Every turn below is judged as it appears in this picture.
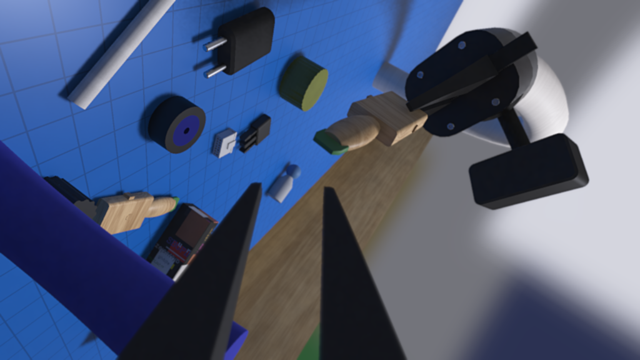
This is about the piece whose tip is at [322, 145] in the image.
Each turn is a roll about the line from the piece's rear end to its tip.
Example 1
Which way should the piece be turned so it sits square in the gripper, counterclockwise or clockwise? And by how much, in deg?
clockwise, 27 deg
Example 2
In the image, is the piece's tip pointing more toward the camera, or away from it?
toward
